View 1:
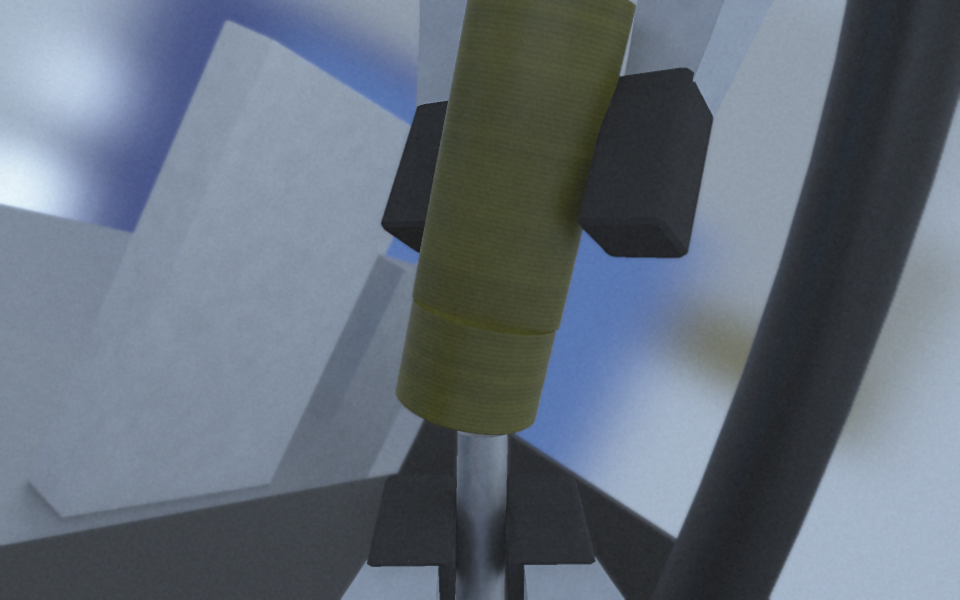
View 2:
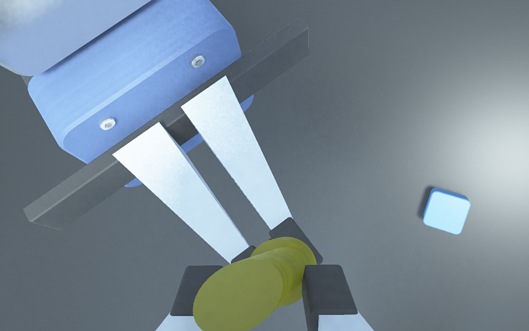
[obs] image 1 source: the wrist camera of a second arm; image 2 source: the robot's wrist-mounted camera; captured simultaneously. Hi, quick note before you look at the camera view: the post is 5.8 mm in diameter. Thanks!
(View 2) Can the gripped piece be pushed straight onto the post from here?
No. Swing the gripped piece's back end 14.1° right, pivoting on its leading end. Shift the gripped piece 1 mm left and 2 mm toward the bottom of the picture. Then slide it straight on.
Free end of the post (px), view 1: [482, 431]
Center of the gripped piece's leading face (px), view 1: [465, 404]
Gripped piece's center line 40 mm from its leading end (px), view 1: [542, 42]
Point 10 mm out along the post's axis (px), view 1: [484, 345]
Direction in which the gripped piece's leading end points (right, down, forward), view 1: [-0.20, 0.95, 0.22]
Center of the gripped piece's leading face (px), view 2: [287, 266]
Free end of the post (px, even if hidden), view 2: [283, 272]
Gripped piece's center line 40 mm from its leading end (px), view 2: [245, 292]
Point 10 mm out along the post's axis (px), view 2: [284, 278]
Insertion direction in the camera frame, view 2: [0.00, 0.11, 0.99]
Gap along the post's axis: 3 mm
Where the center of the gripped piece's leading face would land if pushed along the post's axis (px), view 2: [286, 265]
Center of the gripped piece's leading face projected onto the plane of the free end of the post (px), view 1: [464, 433]

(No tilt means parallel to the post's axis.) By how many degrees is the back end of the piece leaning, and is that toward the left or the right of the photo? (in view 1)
10.6°, toward the right.
